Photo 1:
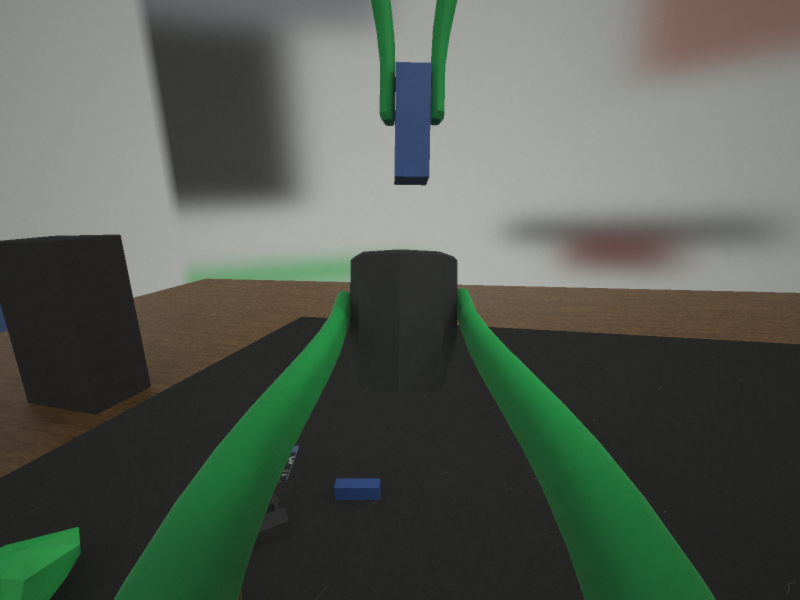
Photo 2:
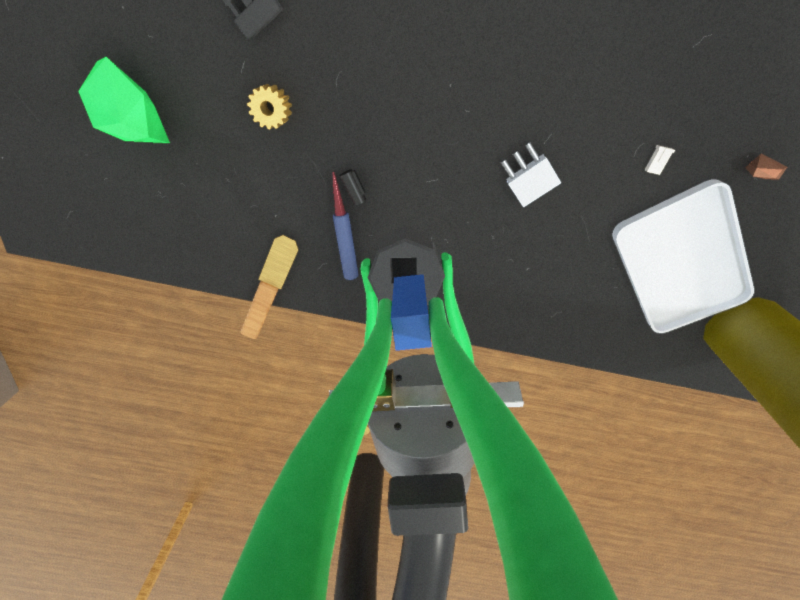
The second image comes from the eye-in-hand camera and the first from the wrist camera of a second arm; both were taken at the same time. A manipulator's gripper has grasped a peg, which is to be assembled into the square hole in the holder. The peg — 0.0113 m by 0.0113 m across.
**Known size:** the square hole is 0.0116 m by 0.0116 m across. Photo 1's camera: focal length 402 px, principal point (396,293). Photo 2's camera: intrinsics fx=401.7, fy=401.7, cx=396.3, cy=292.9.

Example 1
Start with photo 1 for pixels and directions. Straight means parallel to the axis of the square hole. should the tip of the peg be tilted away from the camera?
no

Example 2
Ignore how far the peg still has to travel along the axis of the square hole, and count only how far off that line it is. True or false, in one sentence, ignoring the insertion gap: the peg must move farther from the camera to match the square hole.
True, it must move farther from the camera.

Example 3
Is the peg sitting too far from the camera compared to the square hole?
No

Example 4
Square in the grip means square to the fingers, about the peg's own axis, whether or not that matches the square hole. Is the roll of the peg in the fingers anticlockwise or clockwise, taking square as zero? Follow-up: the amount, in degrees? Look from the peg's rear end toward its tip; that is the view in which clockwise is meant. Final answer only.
Anticlockwise, 5 deg
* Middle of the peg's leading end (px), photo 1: (411,181)
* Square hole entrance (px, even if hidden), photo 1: (401,257)
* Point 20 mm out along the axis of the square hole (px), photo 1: (401,198)
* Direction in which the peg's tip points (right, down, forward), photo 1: [-0.01, 1.00, 0.04]
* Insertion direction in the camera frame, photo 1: [-0.01, 1.00, -0.03]
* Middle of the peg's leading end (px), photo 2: (410,289)
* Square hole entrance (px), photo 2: (403,270)
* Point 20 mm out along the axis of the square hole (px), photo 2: (402,283)
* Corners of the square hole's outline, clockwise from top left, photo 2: (390,258), (416,257), (416,282), (391,283)
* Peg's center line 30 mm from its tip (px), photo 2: (411,323)
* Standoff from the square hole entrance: 2.57 cm
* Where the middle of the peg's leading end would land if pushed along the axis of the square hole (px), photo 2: (410,272)
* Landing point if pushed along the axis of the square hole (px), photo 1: (410,257)

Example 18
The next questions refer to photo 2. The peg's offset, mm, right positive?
3.2 mm

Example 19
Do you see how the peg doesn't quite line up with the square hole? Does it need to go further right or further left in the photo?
It needs to go further left.
